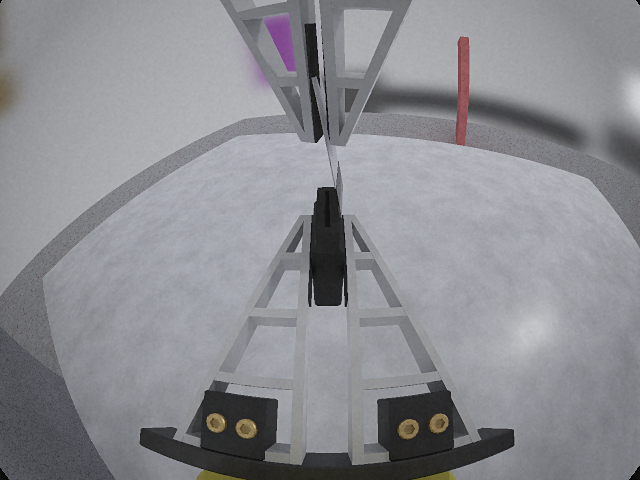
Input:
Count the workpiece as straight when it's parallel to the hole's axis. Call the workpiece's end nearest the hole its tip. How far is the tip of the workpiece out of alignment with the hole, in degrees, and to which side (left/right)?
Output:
10 degrees, right

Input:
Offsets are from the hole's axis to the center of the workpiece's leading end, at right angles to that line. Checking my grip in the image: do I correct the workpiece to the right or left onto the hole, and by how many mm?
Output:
Left, 5 mm

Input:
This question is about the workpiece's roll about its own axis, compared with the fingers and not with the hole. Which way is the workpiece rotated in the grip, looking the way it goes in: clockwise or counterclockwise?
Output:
counterclockwise

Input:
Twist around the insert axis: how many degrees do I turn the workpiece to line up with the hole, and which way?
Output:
4°, counterclockwise

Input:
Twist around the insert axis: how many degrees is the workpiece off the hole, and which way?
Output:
4°, clockwise

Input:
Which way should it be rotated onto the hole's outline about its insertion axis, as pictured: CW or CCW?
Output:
CCW

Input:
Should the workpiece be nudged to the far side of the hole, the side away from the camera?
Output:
No

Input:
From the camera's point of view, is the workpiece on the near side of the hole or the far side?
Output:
The far side.
